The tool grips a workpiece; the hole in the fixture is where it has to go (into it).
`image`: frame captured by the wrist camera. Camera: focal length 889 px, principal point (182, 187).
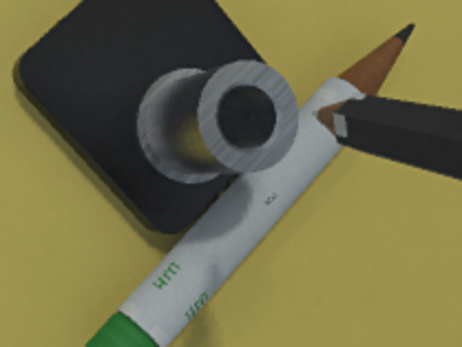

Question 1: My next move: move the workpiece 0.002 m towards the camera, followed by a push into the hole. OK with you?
Not yet. That move goes the wrong way. Swing the workpiece's tail end 9° up in the image and 6° away from the camera, pivoting on its leading end. Shift the workpiece 0.002 m away from the camera. Then guide it straight in.
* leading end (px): (314, 112)
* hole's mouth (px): (249, 116)
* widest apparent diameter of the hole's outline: 65 px
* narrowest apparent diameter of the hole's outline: 58 px
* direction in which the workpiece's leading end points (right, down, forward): [-0.30, -0.18, 0.94]
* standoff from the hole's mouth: 0.028 m
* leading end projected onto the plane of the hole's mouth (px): (241, 123)
